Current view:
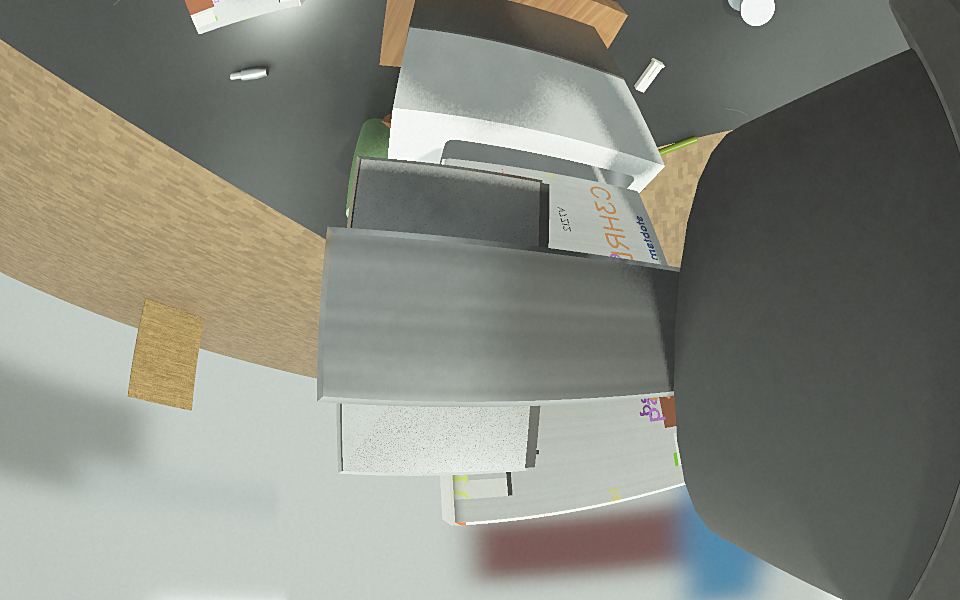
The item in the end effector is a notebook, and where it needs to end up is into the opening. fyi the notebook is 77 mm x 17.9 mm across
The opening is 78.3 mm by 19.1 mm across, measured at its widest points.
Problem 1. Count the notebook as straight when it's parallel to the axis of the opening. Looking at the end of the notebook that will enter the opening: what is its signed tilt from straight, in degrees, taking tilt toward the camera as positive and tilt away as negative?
-6°
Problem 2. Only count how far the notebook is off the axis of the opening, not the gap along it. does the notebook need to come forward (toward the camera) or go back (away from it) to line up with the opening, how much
back, 1.1 mm
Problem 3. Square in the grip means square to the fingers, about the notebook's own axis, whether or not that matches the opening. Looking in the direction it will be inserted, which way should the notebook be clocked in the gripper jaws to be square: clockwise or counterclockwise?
Clockwise
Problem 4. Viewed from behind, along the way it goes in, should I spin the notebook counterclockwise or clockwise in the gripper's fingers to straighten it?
clockwise
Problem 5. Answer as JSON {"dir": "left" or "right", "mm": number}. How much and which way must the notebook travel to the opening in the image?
{"dir": "right", "mm": 0.7}
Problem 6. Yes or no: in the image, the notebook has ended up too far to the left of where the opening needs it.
Yes
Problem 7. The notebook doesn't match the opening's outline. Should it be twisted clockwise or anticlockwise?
clockwise
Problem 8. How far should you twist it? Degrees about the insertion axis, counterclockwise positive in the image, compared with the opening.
-2
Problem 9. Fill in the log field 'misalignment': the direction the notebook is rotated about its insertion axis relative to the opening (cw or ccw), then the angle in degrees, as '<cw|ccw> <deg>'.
ccw 2
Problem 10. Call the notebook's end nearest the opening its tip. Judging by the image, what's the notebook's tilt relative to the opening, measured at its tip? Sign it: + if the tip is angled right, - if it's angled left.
-3°
